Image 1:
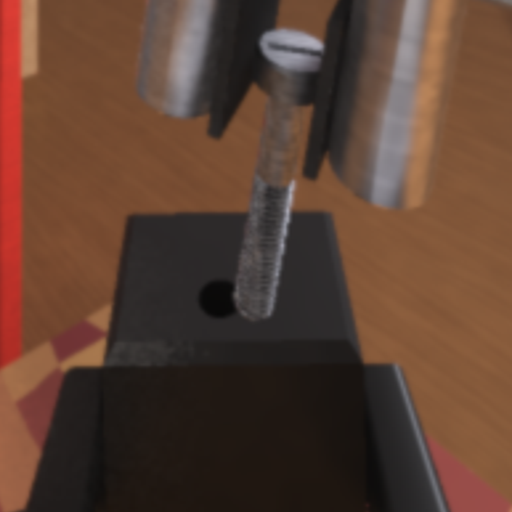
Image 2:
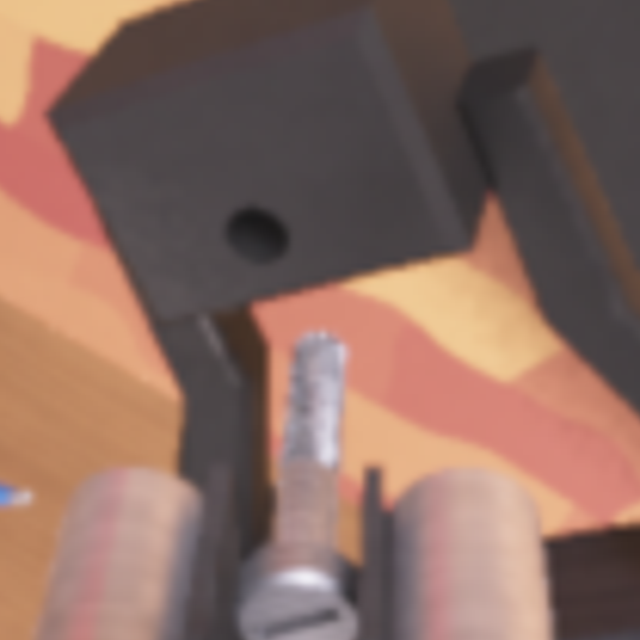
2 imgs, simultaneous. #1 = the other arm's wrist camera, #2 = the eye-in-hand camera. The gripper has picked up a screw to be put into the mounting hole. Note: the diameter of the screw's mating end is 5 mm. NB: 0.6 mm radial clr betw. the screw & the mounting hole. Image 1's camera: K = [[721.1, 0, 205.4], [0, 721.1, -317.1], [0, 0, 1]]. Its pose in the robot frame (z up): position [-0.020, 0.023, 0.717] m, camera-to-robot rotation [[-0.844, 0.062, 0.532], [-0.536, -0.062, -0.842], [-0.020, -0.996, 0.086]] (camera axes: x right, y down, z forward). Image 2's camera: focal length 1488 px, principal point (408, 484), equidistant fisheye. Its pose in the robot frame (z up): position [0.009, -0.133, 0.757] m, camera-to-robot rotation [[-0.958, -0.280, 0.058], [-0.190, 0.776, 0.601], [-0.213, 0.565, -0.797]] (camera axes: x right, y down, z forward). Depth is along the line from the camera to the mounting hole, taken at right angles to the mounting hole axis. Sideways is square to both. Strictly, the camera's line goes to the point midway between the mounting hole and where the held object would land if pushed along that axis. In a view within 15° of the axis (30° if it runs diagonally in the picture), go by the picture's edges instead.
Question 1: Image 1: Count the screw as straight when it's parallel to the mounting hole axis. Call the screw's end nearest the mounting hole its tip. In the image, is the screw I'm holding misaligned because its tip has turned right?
No
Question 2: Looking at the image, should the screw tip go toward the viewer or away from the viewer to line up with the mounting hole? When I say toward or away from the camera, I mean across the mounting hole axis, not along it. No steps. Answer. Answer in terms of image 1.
away
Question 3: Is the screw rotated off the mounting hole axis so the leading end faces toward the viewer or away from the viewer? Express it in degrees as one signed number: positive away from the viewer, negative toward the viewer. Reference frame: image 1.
3
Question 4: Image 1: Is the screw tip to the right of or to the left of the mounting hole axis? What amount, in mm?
right, 4.4 mm
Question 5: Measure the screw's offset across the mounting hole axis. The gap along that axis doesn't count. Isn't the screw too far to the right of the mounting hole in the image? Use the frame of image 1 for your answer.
Yes
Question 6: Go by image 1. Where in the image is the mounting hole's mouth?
(220, 298)
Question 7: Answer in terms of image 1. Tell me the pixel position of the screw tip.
(253, 302)
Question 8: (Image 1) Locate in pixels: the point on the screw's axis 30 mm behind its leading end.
(290, 77)
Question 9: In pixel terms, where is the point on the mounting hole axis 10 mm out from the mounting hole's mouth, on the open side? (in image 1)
(218, 227)
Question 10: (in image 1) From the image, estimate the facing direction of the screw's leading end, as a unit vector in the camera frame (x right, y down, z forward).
[-0.14, 0.99, 0.08]
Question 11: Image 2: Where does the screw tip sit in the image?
(319, 352)
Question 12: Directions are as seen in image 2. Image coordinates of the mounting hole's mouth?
(257, 236)
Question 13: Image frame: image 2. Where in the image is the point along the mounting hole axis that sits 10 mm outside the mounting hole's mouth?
(227, 296)
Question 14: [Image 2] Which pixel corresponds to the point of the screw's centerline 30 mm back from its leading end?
(300, 589)
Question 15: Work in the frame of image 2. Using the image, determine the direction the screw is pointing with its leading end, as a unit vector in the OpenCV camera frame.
[0.00, -0.65, 0.76]
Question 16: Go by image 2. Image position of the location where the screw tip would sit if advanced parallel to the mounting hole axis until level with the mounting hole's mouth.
(337, 305)
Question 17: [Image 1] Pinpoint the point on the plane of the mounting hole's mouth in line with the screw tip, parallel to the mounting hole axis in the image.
(254, 361)
